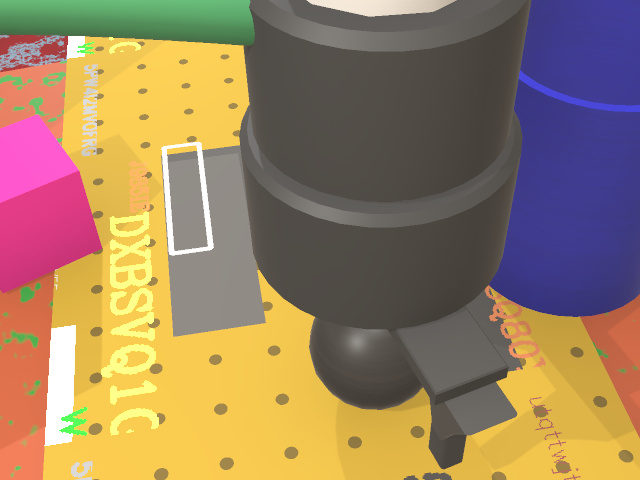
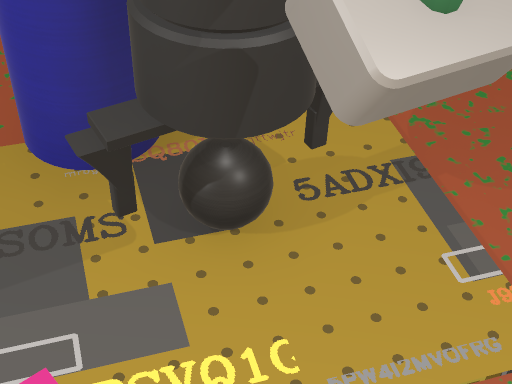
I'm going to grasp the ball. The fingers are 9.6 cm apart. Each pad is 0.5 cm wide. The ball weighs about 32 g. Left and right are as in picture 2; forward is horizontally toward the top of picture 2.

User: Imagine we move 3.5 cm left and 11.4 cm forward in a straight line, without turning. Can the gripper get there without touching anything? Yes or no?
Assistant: No
